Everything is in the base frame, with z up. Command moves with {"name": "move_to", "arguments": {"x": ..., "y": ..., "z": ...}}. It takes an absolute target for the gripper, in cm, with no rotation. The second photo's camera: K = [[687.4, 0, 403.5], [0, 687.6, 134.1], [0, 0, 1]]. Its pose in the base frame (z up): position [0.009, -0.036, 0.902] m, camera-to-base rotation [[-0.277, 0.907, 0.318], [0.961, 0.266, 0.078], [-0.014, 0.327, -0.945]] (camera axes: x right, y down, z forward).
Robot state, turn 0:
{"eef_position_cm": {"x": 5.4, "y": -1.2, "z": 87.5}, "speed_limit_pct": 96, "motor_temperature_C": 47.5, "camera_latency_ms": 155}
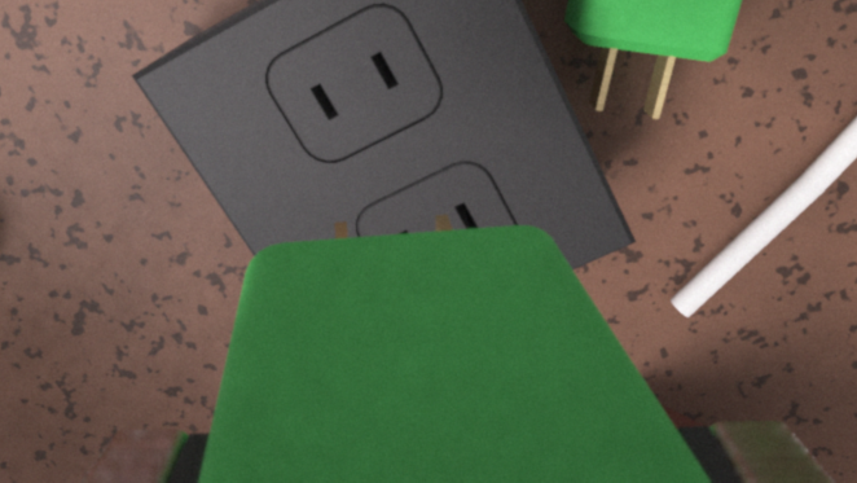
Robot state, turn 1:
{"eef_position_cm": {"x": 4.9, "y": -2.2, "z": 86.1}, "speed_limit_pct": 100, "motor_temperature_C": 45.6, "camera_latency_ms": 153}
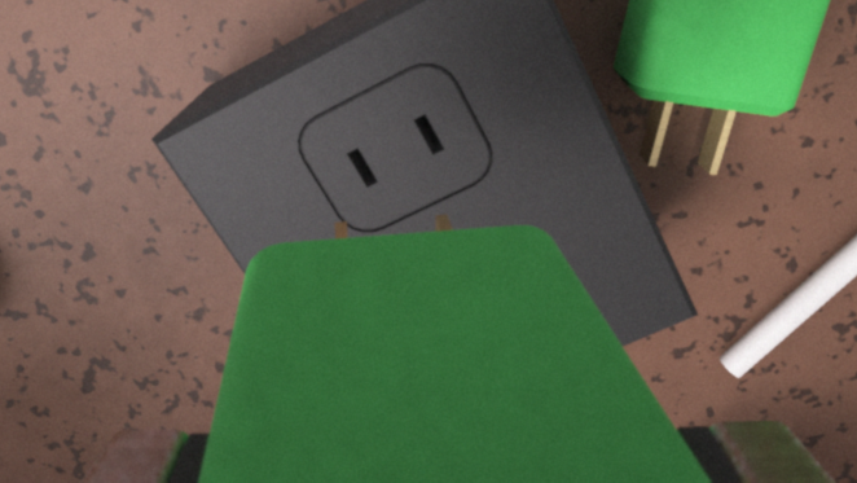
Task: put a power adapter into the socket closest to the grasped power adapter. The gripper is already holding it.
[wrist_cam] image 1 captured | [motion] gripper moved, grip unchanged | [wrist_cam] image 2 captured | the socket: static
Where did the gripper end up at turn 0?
{"x": 5.4, "y": -1.2, "z": 87.5}
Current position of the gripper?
{"x": 4.9, "y": -2.2, "z": 86.1}
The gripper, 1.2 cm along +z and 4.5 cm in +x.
{"name": "move_to", "arguments": {"x": 9.4, "y": -2.2, "z": 87.3}}
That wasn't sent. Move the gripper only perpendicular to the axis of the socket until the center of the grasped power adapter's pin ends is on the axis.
{"name": "move_to", "arguments": {"x": 4.8, "y": -2.3, "z": 86.1}}
